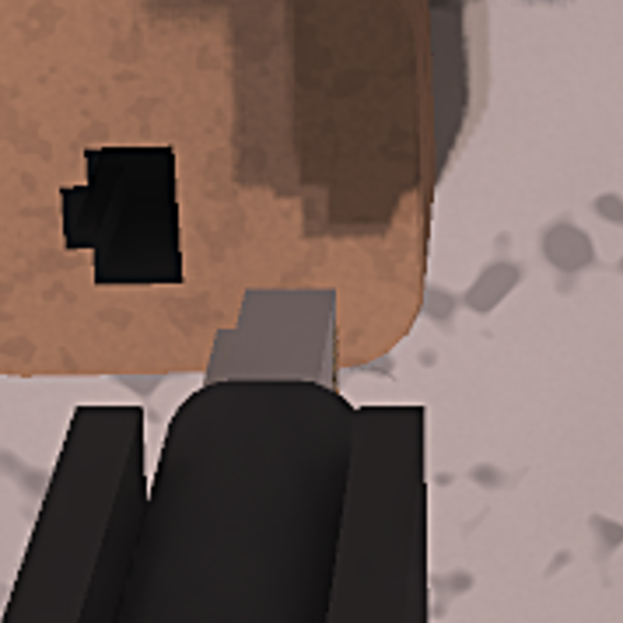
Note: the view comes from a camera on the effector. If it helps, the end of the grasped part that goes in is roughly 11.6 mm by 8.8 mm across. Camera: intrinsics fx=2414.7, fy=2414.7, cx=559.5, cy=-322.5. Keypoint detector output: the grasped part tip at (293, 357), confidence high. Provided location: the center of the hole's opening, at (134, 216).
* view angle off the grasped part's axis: 31 deg
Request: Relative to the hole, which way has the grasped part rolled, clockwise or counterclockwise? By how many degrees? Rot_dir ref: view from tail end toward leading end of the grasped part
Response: clockwise, 1 deg
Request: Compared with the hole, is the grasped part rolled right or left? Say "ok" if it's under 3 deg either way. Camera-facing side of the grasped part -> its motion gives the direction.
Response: ok
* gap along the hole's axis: 17 mm
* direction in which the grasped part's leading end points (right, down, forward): [0.00, -0.26, 0.96]
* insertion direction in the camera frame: [-0.01, -0.25, 0.97]
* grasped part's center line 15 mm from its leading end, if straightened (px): (270, 472)
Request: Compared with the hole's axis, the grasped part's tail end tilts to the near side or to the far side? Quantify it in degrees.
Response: far side, 1 deg
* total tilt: 1 deg
